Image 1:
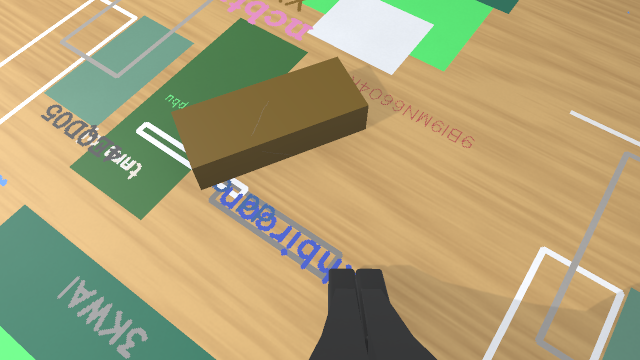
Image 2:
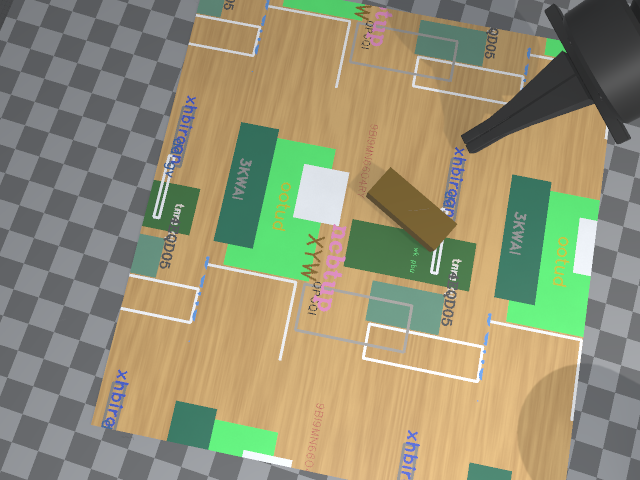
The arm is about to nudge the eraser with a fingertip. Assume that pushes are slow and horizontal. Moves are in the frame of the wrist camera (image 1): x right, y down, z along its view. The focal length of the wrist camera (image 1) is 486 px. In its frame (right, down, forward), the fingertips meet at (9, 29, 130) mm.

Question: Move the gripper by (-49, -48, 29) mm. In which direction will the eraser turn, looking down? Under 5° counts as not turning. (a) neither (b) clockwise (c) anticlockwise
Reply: b
